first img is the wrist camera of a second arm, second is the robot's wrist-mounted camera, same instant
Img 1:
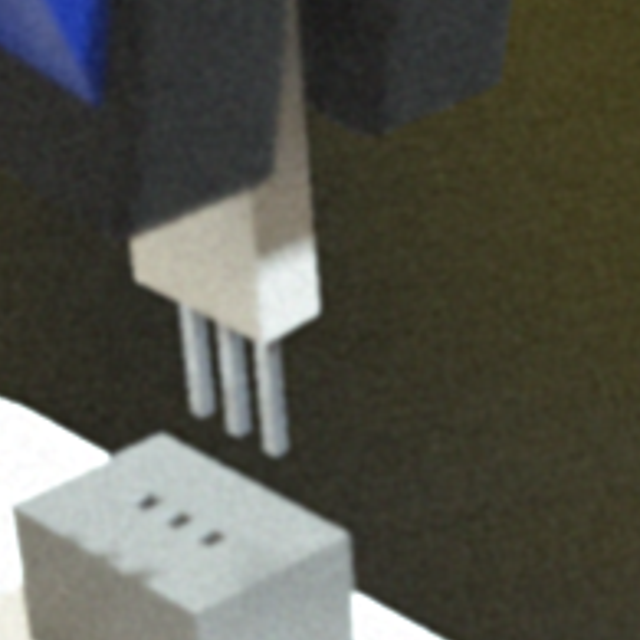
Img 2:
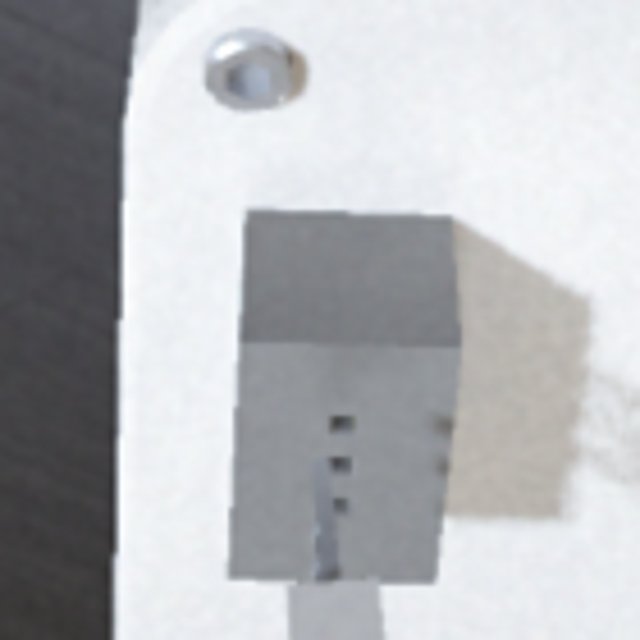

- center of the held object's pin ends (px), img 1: x=239, y=430
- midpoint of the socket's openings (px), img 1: x=177, y=519
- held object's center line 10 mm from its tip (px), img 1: x=222, y=252
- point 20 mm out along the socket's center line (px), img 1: x=136, y=152
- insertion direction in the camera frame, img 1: [0.00, 0.84, 0.54]
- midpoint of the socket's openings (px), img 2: x=341, y=467
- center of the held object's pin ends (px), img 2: x=321, y=514
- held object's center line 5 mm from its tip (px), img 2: x=329, y=610
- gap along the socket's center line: 6 mm
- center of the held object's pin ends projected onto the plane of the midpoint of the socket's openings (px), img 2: x=321, y=396
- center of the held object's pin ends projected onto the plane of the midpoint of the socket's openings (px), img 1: x=250, y=541

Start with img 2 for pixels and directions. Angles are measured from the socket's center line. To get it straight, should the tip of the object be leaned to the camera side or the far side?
Lean it 4° to the camera side.

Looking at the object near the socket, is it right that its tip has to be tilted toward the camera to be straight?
Yes

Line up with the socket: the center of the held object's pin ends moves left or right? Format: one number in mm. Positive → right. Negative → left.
1

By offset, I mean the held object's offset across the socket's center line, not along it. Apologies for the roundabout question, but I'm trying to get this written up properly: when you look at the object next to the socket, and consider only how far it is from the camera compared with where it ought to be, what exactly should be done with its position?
Move it farther from the camera

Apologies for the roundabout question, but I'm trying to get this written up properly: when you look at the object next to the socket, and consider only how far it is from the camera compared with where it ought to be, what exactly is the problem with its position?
It's too close to the camera

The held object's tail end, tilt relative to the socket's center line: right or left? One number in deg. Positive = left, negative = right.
-3
